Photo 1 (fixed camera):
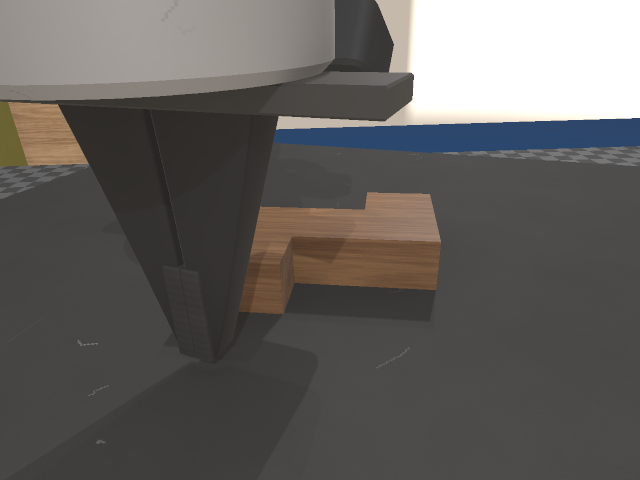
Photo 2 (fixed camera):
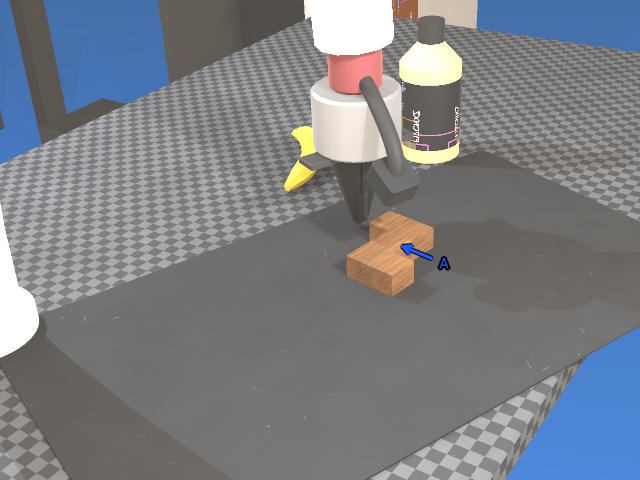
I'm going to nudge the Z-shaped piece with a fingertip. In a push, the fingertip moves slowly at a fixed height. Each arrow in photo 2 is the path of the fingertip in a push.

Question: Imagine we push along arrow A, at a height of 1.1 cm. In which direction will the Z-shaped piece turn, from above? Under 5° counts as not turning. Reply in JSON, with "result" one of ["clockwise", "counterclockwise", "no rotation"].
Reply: {"result": "counterclockwise"}
